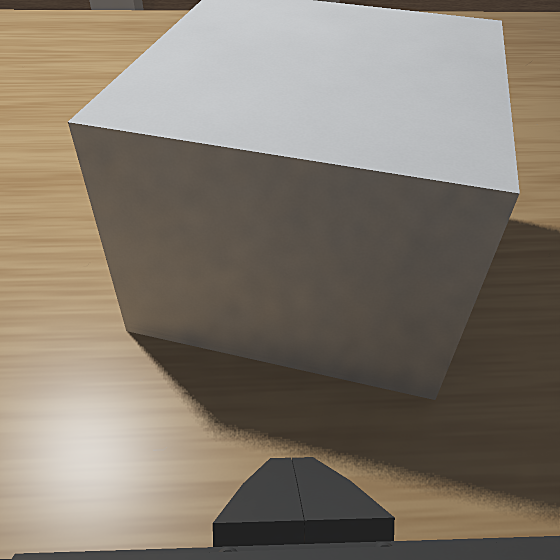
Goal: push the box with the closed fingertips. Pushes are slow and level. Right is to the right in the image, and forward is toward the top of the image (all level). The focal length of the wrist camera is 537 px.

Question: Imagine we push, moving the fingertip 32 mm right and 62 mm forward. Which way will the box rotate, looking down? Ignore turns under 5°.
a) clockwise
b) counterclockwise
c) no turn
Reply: b

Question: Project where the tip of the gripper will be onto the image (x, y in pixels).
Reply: (369, 327)

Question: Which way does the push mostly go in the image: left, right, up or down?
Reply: up
